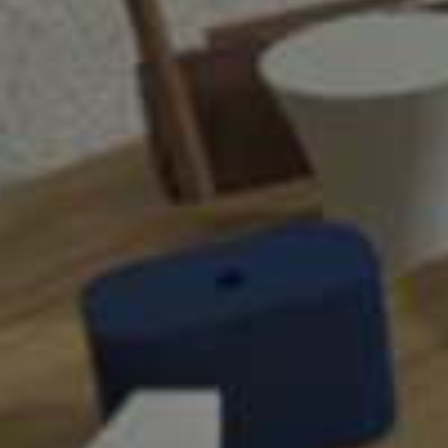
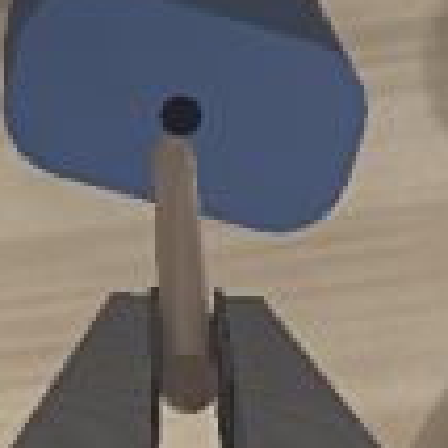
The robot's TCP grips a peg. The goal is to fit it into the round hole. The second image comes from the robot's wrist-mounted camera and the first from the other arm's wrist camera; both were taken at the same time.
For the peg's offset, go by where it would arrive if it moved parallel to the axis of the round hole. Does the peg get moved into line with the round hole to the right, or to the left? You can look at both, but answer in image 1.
right

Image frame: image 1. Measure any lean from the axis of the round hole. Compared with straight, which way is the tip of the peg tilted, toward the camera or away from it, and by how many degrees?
Toward the camera, 5°

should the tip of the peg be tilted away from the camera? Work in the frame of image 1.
yes

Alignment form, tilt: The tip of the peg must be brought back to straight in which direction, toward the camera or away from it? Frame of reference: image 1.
The tip must be brought back 5° away from the camera.

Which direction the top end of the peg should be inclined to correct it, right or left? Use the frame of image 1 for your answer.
It should be inclined to the right.

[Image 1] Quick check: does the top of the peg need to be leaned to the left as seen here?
No.

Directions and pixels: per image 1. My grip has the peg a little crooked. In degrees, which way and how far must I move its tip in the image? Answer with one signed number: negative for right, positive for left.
7°
